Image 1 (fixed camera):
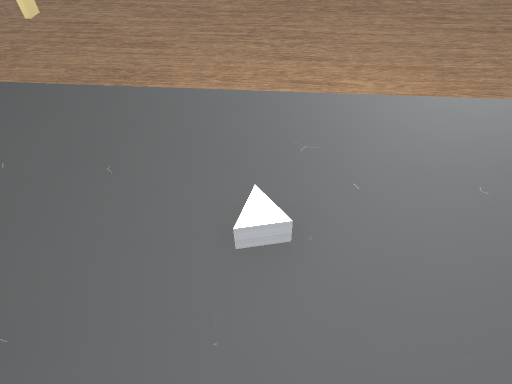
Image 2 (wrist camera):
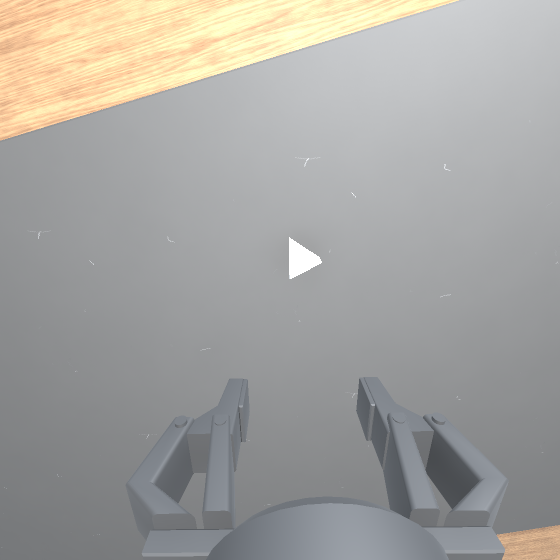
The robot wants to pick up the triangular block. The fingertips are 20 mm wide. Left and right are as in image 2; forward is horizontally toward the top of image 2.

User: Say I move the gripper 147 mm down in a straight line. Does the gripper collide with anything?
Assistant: No.
